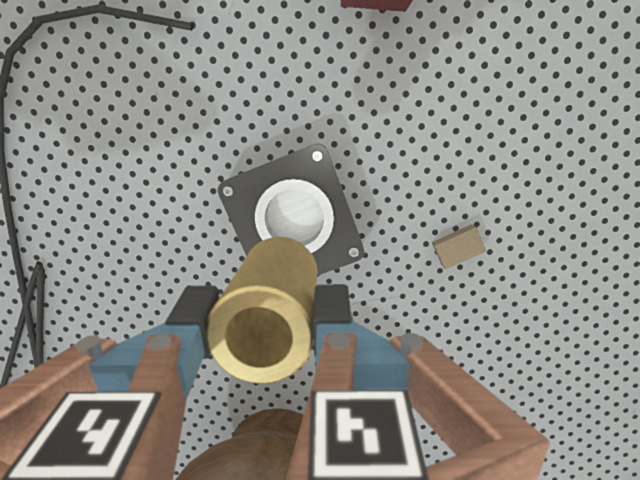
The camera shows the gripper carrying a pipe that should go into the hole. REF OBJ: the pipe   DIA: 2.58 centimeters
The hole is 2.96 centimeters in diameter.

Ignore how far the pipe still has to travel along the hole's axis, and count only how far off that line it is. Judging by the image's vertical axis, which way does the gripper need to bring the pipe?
Up
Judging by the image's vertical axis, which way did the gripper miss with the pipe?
Down
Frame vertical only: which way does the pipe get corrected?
Toward the top
